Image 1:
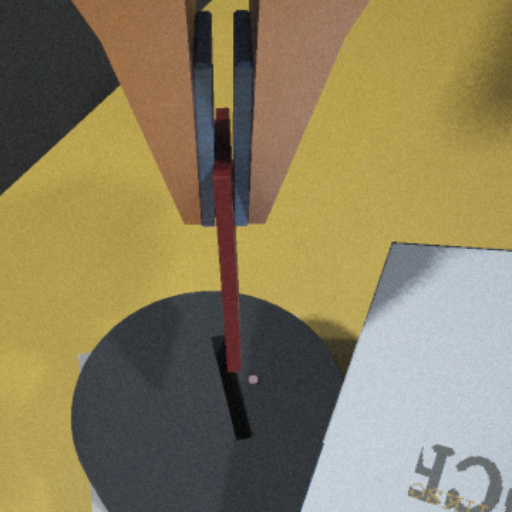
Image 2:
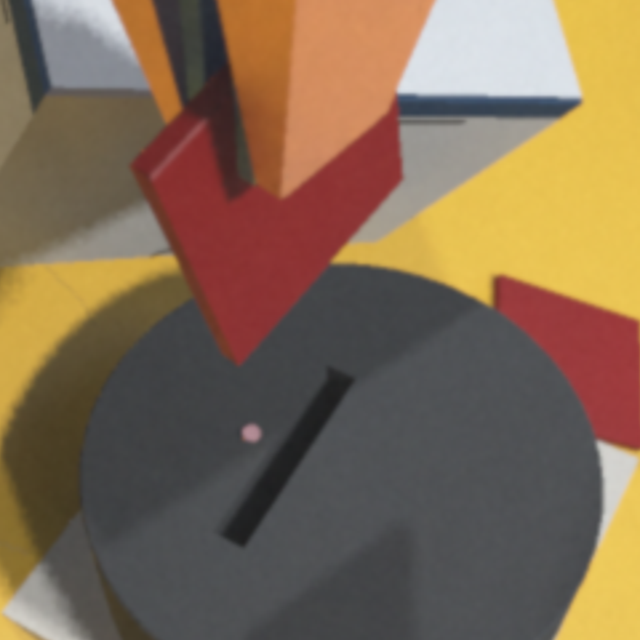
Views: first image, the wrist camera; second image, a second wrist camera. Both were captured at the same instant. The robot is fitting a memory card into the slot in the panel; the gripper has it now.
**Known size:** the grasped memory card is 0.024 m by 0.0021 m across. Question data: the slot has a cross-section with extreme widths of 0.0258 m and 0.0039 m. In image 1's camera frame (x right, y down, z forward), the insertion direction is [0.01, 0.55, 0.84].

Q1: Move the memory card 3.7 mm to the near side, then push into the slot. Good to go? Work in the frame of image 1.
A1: Not yet. That move goes the wrong way. Tilt the memory card's back end 3° right and 16° to the near side, pivoting on its leading end. Turn it 12° counterclockwise, as seen from its back end. Move the memory card 3.7 mm to the far side. Then guide it straight in.
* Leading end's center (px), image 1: [233, 323]
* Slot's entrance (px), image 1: [231, 384]
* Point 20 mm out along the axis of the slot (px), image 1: [232, 331]
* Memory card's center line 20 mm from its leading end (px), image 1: [227, 218]
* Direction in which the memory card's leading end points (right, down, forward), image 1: [0.06, 0.75, 0.65]
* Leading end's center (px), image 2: [314, 266]
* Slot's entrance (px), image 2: [287, 451]
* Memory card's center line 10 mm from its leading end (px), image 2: [300, 211]
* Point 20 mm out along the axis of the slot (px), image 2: [288, 343]
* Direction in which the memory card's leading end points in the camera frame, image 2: [0.15, 0.35, 0.93]
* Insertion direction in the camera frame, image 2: [0.01, 0.57, 0.82]
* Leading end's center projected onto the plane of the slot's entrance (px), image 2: [308, 430]
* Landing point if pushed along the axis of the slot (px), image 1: [232, 399]
